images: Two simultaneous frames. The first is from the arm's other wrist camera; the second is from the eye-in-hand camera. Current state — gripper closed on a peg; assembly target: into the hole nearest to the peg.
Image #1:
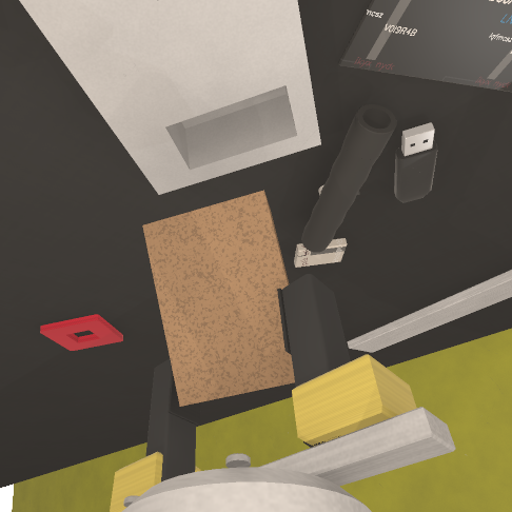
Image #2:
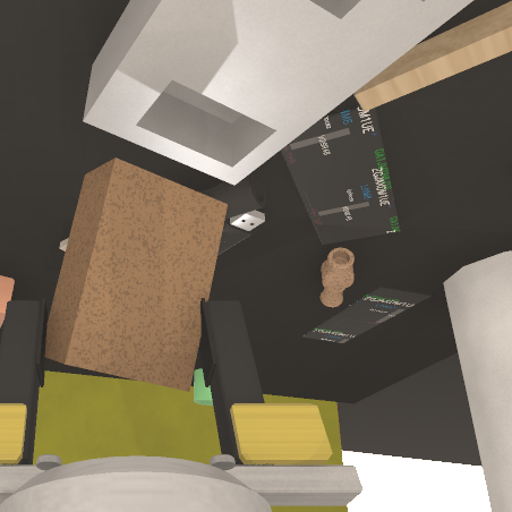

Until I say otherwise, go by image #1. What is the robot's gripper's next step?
Swing the peg's back end 5° to the left and 18° nearer to the camera, pivoting on its leading end. Turn it 3° anticlockwise, as seen from its back end. Move the peg 12.1 mm to the right and 8.5 mm nearer to the camera. Then slide it straight in.

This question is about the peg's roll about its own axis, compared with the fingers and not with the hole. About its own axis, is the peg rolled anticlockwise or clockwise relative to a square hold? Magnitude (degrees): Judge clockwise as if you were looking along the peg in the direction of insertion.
clockwise, 25°

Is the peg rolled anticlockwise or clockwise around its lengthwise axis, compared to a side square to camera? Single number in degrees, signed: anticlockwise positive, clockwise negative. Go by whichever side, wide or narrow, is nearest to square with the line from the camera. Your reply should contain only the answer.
+9

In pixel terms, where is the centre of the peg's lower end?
[209, 217]

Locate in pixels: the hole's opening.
[233, 131]

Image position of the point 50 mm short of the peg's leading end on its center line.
[244, 368]

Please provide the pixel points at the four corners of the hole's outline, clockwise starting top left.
[165, 127], [286, 85], [297, 135], [189, 169]

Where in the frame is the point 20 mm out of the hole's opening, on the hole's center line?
[241, 177]

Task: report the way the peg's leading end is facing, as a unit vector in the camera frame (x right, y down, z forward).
[-0.22, -0.97, 0.15]

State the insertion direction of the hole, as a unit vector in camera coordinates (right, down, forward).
[-0.11, -0.89, 0.45]

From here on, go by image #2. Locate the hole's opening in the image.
[205, 127]

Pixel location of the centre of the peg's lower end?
[155, 189]

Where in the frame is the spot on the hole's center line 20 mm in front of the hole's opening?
[204, 176]

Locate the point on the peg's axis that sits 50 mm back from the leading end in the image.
[118, 350]

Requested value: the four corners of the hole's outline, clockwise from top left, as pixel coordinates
[172, 79], [276, 130], [232, 167], [135, 125]

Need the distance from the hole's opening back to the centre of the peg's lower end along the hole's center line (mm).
26.9 mm

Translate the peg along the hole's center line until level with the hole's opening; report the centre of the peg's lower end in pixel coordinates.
[160, 122]

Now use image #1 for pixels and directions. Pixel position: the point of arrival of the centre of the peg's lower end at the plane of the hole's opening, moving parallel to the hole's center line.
[201, 155]

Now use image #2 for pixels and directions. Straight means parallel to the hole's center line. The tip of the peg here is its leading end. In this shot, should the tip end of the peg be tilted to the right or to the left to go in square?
It should be tilted to the left.

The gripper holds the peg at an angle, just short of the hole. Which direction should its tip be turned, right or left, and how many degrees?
Left, 9 degrees
